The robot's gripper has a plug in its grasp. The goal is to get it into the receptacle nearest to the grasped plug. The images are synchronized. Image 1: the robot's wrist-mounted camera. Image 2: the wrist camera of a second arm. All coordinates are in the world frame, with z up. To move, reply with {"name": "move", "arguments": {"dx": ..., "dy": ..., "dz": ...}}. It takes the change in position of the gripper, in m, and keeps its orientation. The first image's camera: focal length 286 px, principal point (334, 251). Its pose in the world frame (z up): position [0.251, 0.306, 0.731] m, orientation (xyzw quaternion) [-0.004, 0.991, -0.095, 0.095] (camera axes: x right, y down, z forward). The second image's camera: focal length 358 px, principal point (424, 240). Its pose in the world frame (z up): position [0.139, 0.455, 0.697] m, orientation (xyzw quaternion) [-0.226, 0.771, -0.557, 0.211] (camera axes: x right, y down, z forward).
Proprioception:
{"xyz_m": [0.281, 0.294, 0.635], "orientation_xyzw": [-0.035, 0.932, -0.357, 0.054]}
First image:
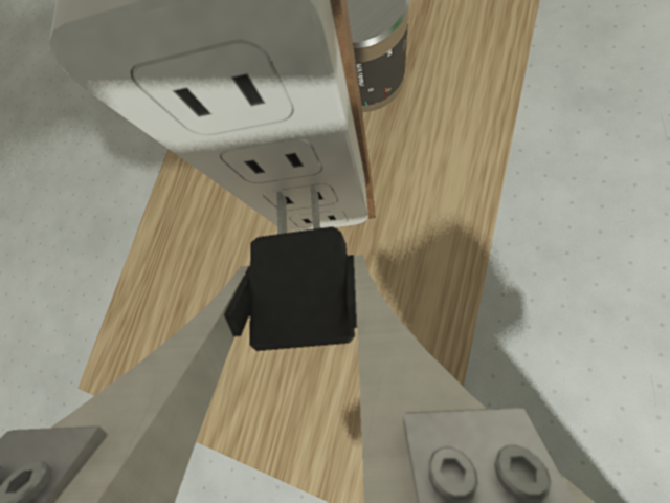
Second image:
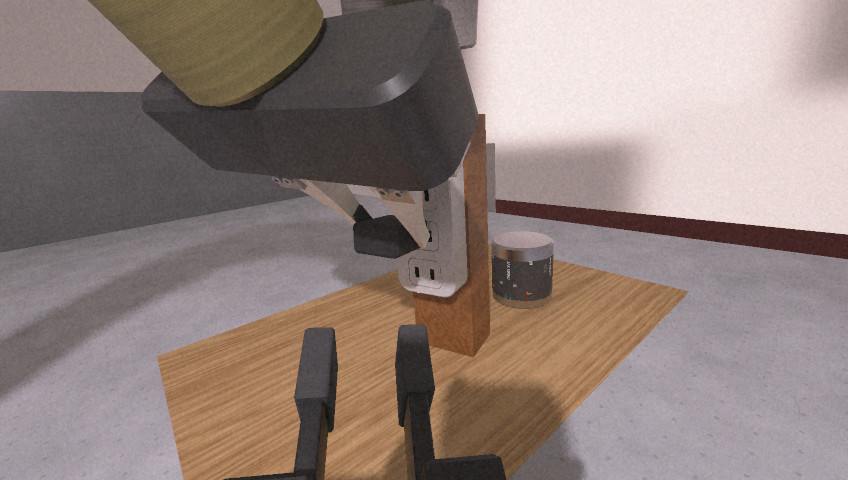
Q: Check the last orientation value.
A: [-0.035, 0.932, -0.357, 0.054]
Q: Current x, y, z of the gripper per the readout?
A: [0.281, 0.294, 0.635]
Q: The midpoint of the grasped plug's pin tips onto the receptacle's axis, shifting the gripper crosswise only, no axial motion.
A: {"name": "move", "arguments": {"dx": 0.000, "dy": 0.000, "dz": -0.008}}
